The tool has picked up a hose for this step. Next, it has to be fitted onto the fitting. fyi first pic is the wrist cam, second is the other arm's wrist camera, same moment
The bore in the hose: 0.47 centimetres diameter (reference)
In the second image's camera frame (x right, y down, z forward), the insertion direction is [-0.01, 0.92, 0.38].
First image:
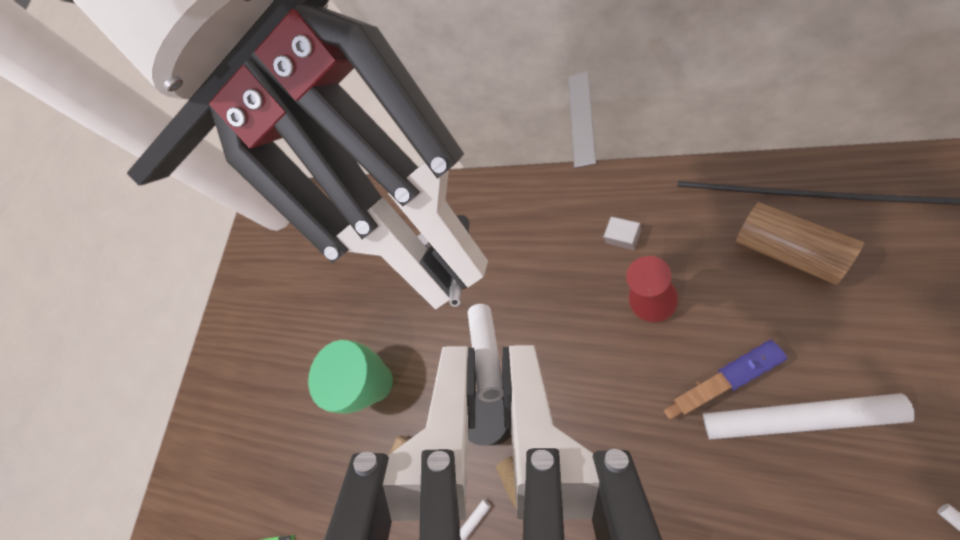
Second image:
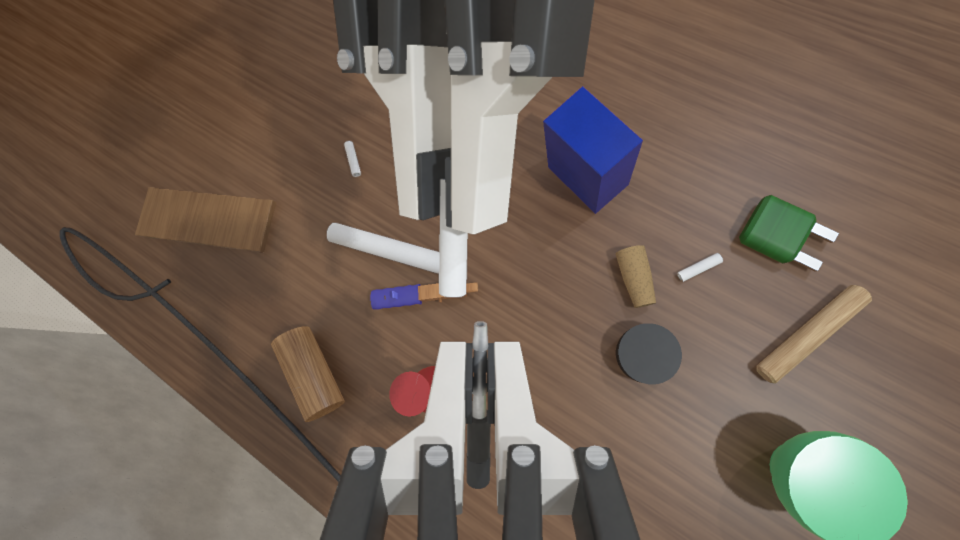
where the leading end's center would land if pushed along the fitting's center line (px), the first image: [479, 297]
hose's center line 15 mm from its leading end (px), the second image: [453, 237]
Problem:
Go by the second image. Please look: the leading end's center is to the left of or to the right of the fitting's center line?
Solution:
left
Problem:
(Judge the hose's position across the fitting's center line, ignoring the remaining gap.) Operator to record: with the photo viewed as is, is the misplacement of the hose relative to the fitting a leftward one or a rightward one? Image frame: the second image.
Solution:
Leftward
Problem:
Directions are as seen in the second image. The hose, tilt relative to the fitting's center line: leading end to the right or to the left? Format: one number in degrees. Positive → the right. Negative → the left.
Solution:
-1
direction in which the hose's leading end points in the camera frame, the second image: [-0.03, 0.98, 0.20]
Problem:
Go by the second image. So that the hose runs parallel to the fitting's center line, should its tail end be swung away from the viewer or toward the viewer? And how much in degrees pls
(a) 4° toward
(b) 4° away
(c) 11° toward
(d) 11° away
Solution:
c
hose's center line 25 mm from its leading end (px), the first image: [489, 379]
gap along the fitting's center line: 7 mm
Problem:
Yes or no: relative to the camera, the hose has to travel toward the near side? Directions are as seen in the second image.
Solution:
Yes
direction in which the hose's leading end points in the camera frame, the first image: [-0.11, -0.68, 0.72]
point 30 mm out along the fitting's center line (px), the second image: [482, 214]
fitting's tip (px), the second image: [480, 324]
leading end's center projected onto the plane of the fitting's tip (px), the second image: [452, 317]
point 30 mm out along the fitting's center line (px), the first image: [449, 370]
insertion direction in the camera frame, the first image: [0.00, -0.56, 0.83]
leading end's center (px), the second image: [452, 294]
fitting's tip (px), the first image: [454, 302]
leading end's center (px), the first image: [479, 311]
